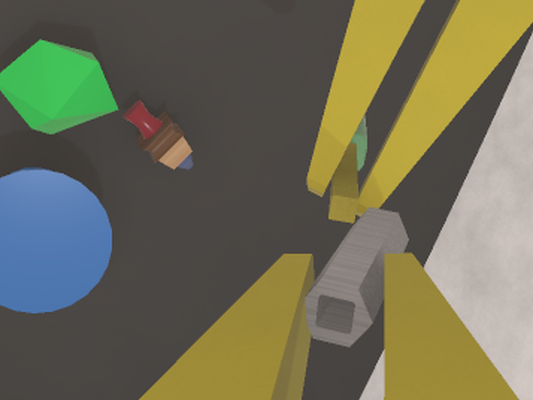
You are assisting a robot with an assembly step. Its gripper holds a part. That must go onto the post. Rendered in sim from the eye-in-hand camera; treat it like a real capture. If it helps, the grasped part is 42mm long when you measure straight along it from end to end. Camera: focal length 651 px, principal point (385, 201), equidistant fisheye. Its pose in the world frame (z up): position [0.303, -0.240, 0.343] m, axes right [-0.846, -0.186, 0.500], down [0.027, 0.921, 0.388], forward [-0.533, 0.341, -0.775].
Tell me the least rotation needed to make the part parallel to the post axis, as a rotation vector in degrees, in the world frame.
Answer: [0, -14, 0]
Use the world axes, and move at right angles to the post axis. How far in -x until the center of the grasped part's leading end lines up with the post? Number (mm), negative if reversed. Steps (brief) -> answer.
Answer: Move right ≈ -8.6 mm, along [-0.87, -0.21, 0.45]
Move away from the camera ≈ -5.0 mm, along [-0.19, 0.98, 0.10]
x: -8.6 × -0.87 + -5.0 × -0.19 = 8.4 mm
So: -8.4
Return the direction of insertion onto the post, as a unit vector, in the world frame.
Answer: [-0.46, 0.00, -0.89]
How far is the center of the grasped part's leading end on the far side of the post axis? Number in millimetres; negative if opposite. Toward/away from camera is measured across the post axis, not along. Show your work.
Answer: Leading end at (380, 233), post at (343, 209)
Gap along the axis ≈ 3.7 mm
Pushed straight on, it lands at (379, 226)
Its miss has a component of 19.3 px away from the camera
Scale that way ≈ 3.83 px/mm
Offset = 19.3 / 3.83 = 5.0 mm
So: 5.0
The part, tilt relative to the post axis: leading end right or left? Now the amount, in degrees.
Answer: right, 14°
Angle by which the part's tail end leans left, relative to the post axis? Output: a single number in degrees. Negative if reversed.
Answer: 14
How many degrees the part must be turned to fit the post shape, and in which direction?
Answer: 3° clockwise
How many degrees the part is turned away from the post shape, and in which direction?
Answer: 3° counterclockwise
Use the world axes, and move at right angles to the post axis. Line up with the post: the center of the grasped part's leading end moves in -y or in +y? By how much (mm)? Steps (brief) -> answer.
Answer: Move right ≈ -8.6 mm, along [-0.87, -0.21, 0.45]
Move away from the camera ≈ -5.0 mm, along [-0.19, 0.98, 0.10]
y: -8.6 × -0.21 + -5.0 × 0.98 = -3.1 mm
So: -y, 3.1 mm
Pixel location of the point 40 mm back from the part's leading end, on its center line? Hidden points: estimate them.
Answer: (337, 309)
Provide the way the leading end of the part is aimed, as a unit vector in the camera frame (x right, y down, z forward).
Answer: [0.19, -0.30, 0.93]
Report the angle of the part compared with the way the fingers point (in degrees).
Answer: 11°
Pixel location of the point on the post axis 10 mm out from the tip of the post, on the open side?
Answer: (343, 225)
